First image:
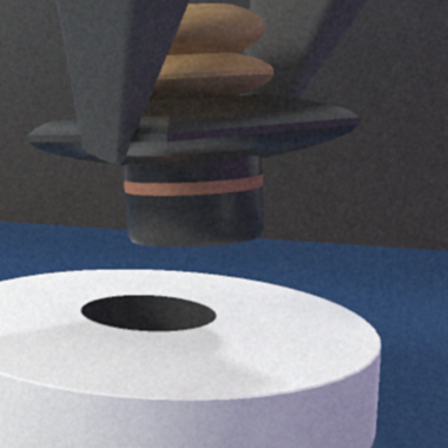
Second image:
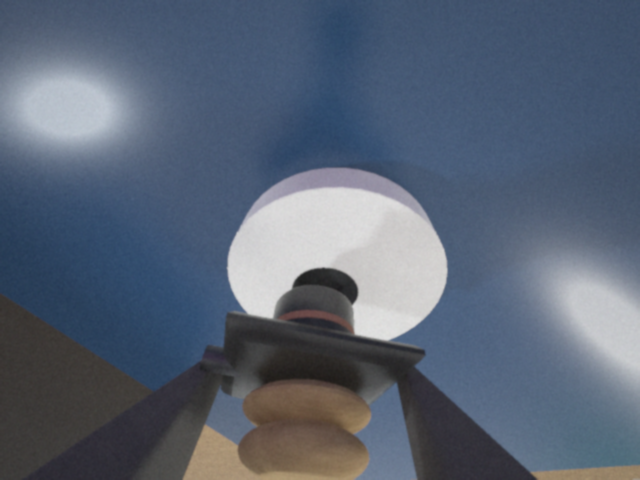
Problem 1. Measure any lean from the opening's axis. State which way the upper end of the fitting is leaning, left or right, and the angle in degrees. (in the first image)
Left, 5 degrees
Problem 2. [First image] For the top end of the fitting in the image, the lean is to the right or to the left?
left
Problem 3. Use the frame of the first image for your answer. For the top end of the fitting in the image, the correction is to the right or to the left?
right
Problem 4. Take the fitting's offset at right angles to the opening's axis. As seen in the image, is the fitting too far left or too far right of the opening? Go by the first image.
Too far right
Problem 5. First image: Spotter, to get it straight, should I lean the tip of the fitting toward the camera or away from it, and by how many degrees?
Away from the camera, 3°
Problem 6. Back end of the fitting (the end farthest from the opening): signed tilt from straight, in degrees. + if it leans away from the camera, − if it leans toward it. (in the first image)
3°
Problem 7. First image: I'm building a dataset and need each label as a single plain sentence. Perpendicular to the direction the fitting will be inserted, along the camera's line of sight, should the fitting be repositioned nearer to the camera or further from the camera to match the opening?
It should be repositioned further from the camera.
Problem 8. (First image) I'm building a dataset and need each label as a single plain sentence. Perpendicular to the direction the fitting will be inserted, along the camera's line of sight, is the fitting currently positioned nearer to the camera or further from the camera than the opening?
It is positioned nearer to the camera.
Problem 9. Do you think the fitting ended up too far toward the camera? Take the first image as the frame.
Yes
